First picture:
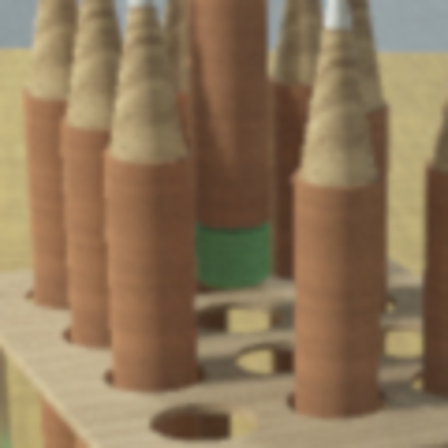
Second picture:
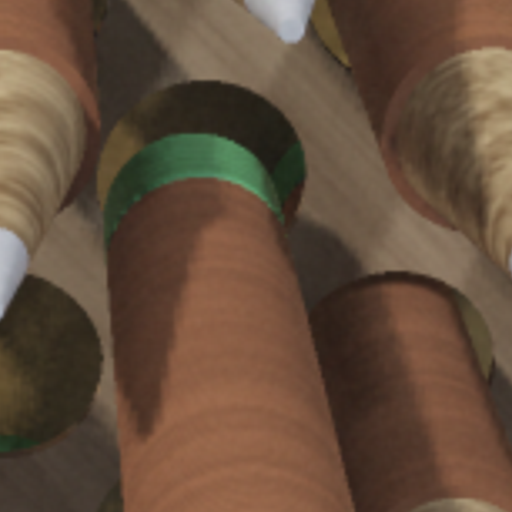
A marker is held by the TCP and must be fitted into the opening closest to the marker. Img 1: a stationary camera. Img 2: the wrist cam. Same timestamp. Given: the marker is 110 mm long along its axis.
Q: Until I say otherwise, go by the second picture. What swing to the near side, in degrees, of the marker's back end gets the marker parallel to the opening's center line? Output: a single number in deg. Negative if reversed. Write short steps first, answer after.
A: If it were straight, the marker would be seen about 19° from end-on
It's seen about 19° from end-on
Its back end leans 19 - 19 = 0°
Final answer: 0
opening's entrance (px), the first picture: x=236, y=317
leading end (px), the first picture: x=232, y=278
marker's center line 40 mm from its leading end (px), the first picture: x=228, y=49
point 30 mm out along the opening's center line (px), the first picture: x=233, y=150
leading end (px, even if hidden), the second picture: x=190, y=213
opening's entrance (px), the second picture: x=202, y=181
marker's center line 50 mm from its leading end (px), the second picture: x=234, y=494
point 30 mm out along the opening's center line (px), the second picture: x=226, y=324
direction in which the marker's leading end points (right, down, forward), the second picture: [0.05, -0.42, 0.91]
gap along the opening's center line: 7.4 mm
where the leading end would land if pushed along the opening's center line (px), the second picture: x=185, y=181
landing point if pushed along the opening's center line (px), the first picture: x=233, y=319
